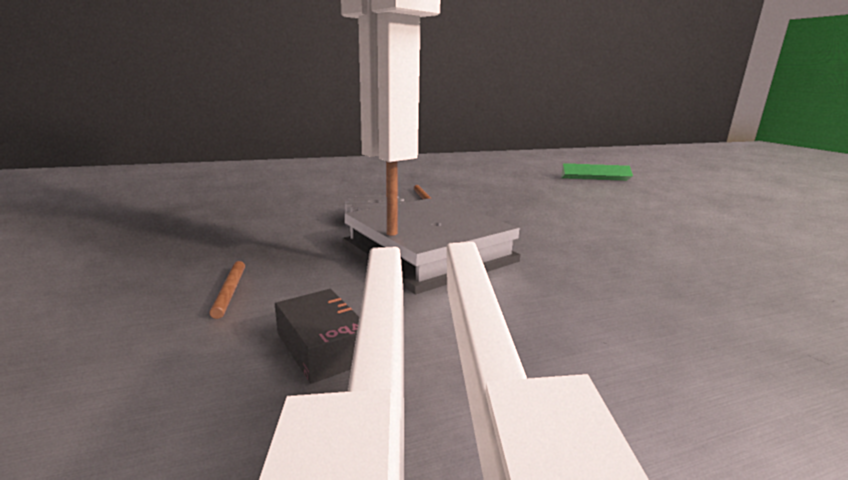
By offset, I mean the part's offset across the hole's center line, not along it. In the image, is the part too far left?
Yes

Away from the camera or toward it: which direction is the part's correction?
Away from the camera.

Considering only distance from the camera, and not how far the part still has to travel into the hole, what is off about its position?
It is too close to the camera
